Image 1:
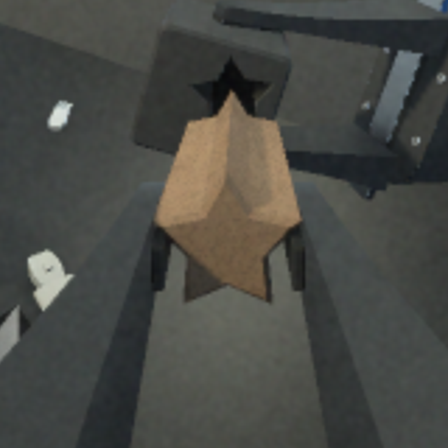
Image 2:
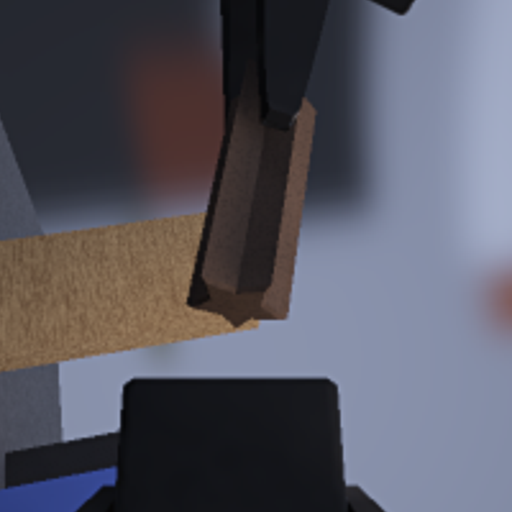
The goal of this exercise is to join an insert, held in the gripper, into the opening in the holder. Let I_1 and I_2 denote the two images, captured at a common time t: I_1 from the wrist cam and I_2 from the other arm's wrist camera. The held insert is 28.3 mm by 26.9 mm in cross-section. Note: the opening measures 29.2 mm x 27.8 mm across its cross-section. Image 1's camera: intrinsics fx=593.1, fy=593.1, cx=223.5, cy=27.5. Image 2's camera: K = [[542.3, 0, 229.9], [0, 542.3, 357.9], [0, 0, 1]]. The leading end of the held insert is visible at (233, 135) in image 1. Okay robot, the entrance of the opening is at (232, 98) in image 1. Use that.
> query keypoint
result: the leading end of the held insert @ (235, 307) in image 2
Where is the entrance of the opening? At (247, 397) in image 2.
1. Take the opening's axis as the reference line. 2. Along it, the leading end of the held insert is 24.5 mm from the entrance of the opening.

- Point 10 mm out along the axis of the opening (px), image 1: (231, 108)
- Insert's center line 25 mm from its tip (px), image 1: (231, 158)
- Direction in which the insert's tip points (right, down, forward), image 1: [0.03, -0.08, 1.00]
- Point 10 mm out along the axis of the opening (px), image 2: (247, 360)
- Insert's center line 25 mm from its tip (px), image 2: (249, 230)
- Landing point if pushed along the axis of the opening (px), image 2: (236, 395)
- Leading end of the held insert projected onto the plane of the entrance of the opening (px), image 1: (234, 106)

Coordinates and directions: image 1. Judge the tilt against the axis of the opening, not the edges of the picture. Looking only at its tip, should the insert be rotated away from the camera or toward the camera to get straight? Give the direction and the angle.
Toward the camera, 10°

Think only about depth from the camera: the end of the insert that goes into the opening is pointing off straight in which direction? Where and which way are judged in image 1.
Away from the camera
